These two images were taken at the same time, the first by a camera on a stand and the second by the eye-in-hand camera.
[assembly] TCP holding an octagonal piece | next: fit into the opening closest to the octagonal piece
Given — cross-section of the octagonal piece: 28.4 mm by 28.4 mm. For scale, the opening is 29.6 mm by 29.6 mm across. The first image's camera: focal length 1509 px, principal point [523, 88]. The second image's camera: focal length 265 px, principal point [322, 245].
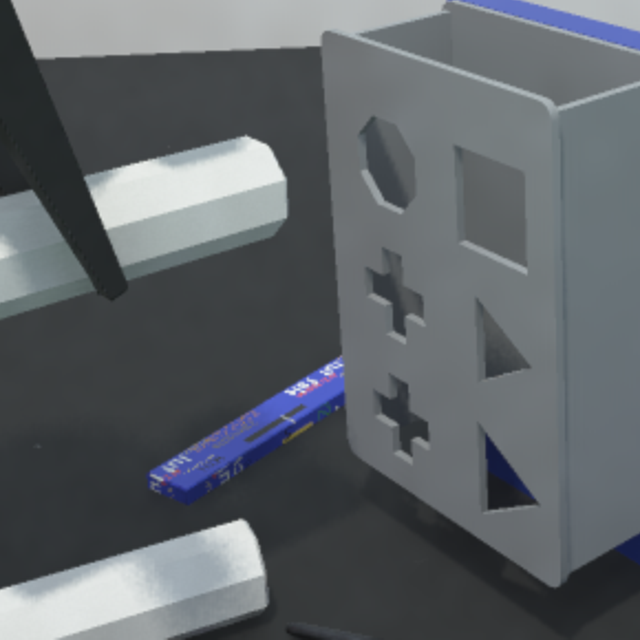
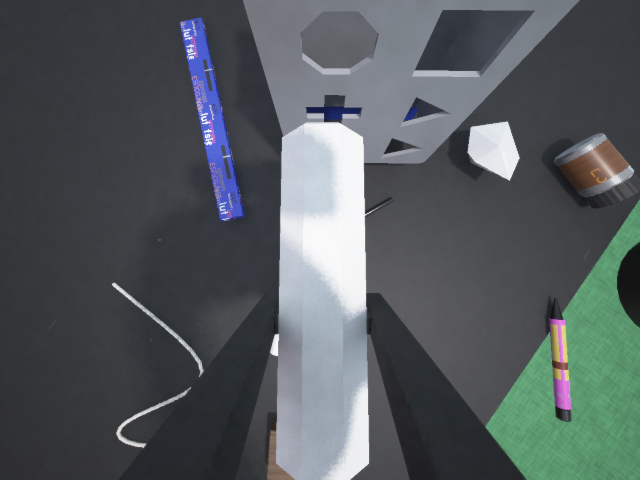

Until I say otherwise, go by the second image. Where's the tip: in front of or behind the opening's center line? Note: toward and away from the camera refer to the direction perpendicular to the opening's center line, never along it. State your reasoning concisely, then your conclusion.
The second image: tip at [322, 142], opening at [338, 47]
The first image: tip at [263, 185], opening at [386, 164]
Let g be the gap along the axis, d the offset away from the second image's camera, and s the offset to the right in the second image
s ≈ -5.9 mm
In the second image it looks 28.4 mm out along the axis: 0.75 g + 0.66 d + 0.02 s = 28.4
In the first image it looks -5.2 mm across the axis (down is positive): 0.92 d + 0.39 s = -5.2
Solving: g = 40.8 mm, d = -3.2 mm
So: in front

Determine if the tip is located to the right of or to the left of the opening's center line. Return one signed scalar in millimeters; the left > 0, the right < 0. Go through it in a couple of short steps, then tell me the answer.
Tip at [322, 142], opening at [338, 47]
Gap along the axis ≈ 40.9 mm
Pushed straight in, it lands at [323, 40]
Its miss has a component of 15.0 px to the left
Scale that way ≈ 2.55 px/mm
Offset = 15.0 / 2.55 = 5.9 mm
So: 5.9

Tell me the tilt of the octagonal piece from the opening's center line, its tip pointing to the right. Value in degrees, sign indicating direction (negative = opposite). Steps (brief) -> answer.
Tip at [322, 142]
50 mm back along its center line: [322, 277]
If it were straight, that would be at [321, 277]
The difference has a component of 1.4 px to the right
At about 2.82 px/mm, that's 1.4 / 2.82 = 0.5 mm
Its rear end leans asin(0.5 / 50) = 1° that way, so its tip points to the left
So: -1

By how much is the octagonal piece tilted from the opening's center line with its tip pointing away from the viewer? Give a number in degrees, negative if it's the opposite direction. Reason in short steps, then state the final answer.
If it were straight, the octagonal piece would be seen about 64° from end-on
It's seen about 62° from end-on
Its rear end leans 64 - 62 = 2° toward the viewer, so its tip points away from the viewer
So: 2
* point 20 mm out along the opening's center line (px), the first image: [333, 181]
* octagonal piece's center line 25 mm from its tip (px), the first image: [188, 205]
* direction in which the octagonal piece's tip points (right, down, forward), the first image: [0.75, -0.20, 0.64]
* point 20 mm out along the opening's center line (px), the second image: [338, 95]
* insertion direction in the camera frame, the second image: [0.01, -1.00, 0.09]
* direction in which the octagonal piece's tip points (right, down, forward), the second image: [0.00, -0.99, 0.11]
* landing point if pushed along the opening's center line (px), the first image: [374, 151]

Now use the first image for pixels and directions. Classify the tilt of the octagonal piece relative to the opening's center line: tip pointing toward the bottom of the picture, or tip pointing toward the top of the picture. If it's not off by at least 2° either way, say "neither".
neither
